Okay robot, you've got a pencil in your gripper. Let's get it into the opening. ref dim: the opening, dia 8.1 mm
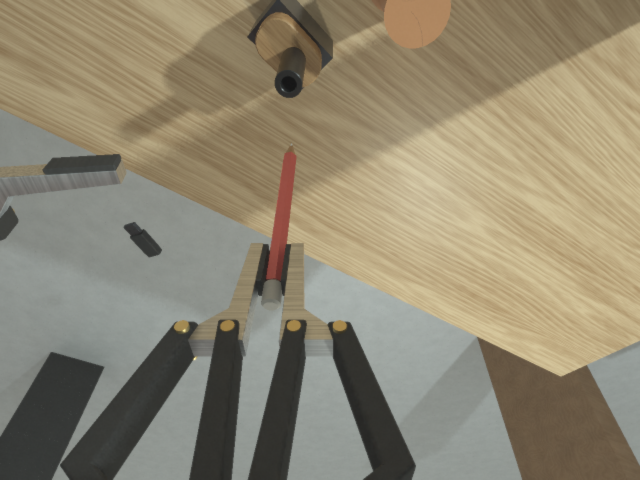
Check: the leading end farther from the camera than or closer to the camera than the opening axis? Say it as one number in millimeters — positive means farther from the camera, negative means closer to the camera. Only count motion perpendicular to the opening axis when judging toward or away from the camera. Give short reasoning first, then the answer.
Leading end at (291, 143), opening at (288, 84)
Gap along the axis ≈ 4.0 mm
Pushed straight in, it lands at (292, 140)
Its miss has a component of 53.4 px farther from the camera
Scale that way ≈ 1.72 px/mm
Offset = 53.4 / 1.72 = 31.0 mm
Final answer: 31.0
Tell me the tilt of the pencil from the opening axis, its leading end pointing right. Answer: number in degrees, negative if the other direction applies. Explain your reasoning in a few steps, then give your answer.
Leading end at (291, 143)
50 mm back along its center line: (284, 203)
If it were straight, that would be at (283, 195)
The difference has a component of 1.8 px right
At about 2.1 px/mm, that's 1.8 / 2.1 = 0.9 mm
Its rear end leans asin(0.9 / 50) = 1° that way, so its leading end points left
Final answer: -1
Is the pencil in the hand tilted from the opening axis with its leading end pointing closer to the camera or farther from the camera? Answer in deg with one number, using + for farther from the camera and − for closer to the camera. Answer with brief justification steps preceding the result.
If it were straight, the pencil would be seen about 29° from end-on
It's seen about 34° from end-on
Its rear end leans 34 - 29 = 5° farther from the camera, so its leading end points closer to the camera
Final answer: -5
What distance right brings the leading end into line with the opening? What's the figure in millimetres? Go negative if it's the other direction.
-7.4
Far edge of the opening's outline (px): (287, 92)
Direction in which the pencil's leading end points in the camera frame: [0.01, -0.75, 0.67]
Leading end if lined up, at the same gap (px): (287, 87)
